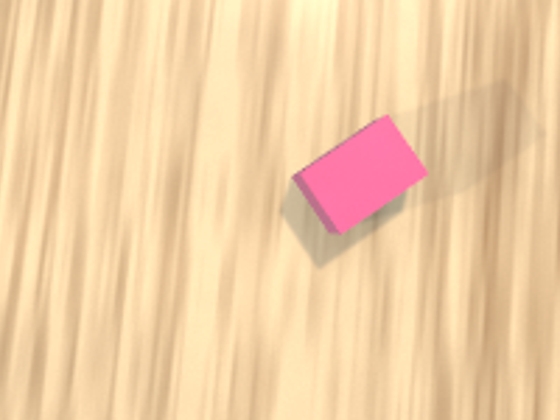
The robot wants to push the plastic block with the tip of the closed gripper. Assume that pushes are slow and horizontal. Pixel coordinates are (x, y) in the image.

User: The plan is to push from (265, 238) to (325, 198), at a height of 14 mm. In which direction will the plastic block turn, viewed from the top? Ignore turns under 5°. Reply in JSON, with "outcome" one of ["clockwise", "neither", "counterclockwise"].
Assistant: {"outcome": "neither"}
